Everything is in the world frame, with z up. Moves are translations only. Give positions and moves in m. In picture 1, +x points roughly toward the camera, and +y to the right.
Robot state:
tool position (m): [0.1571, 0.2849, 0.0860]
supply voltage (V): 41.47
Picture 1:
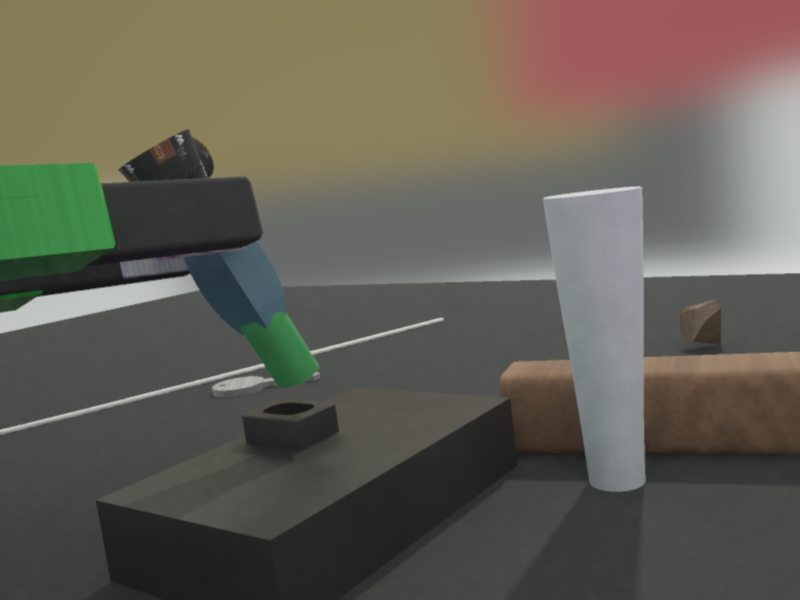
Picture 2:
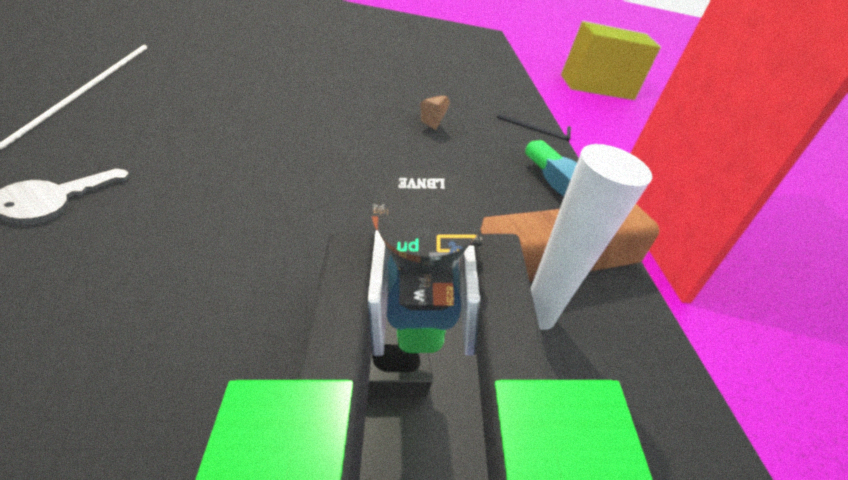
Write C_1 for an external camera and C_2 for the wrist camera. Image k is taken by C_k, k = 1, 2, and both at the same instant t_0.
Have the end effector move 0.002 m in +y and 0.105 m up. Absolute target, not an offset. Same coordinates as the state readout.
[0.1571, 0.2869, 0.1910]

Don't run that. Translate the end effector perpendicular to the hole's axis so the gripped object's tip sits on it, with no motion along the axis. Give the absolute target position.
[0.1533, 0.2802, 0.0860]
